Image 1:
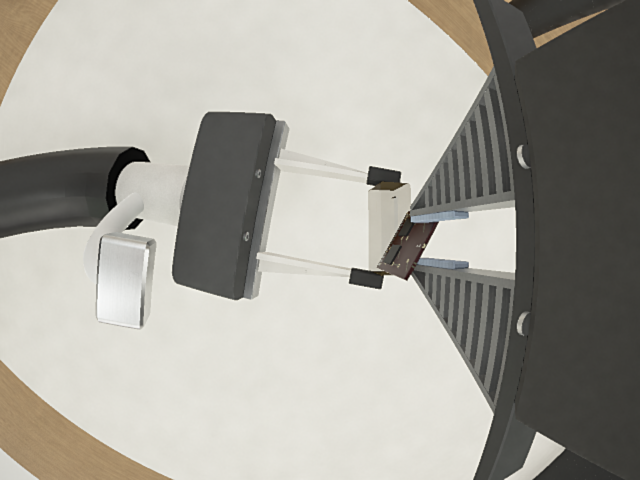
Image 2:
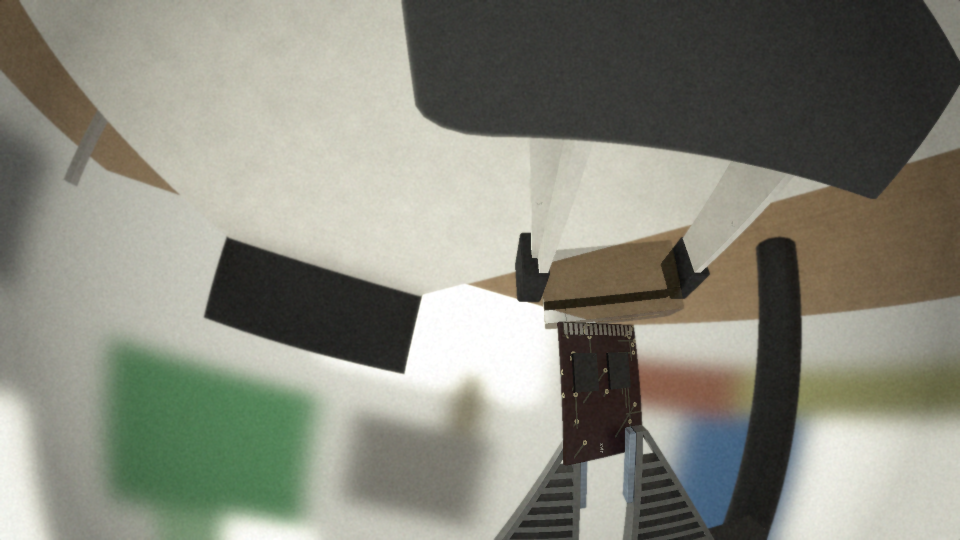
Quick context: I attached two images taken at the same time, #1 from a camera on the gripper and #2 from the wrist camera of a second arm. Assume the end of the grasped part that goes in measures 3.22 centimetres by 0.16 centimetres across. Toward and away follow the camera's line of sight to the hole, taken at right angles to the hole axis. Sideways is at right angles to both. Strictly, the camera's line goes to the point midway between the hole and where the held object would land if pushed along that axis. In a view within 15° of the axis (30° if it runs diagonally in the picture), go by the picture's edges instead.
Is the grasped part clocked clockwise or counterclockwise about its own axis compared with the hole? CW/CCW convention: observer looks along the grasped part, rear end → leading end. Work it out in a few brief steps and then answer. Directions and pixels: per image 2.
Across its leading end, its midline runs from [558, 321] to [632, 325]
Matched to the hole, that would run from [550, 327] to [644, 319]
So it's rolled about 30° clockwise
So: Clockwise

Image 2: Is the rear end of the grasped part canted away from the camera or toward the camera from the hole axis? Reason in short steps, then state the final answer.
If it were straight, the grasped part would be seen about 83° from end-on
It's seen about 79° from end-on
Its rear end leans 83 - 79 = 4° toward the camera, so its leading end points away from the camera
So: Toward

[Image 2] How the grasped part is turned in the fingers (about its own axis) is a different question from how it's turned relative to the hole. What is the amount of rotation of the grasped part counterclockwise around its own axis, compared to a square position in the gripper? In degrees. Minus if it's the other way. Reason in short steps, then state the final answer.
Across its leading end, its midline runs from [558, 321] to [632, 325]
Square in the fingers, that would run from [550, 327] to [644, 319]
So it's rolled about 30° clockwise
So: -30

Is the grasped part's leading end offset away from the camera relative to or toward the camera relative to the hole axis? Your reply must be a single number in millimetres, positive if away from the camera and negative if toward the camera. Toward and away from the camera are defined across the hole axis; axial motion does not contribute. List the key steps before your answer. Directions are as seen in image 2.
Image 2: leading end at [598, 323], hole at [613, 320]
Image 1: leading end at [393, 239], hole at [396, 228]
Let g be the gap along the axis, d the offset away from image 2's camera, and s the offset to the right in image 2
s ≈ -5.2 mm
In image 2 it looks 0.5 mm out along the axis: 0.99 g + 0.12 d = 0.5
In image 1 it looks -2.4 mm out along the axis: 0.37 g + 0.93 d - 0.06 s = -2.4
Solving: g = 0.9 mm, d = -3.3 mm
So: -3.3
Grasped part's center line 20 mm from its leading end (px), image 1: [406, 240]
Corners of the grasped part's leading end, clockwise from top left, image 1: [407, 211], [409, 213], [378, 268], [376, 267]
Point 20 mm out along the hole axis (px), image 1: [413, 226]
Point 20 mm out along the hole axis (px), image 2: [619, 379]
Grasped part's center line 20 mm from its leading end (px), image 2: [603, 384]
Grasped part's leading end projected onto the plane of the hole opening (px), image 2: [598, 320]
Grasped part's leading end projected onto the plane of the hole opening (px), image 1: [392, 239]
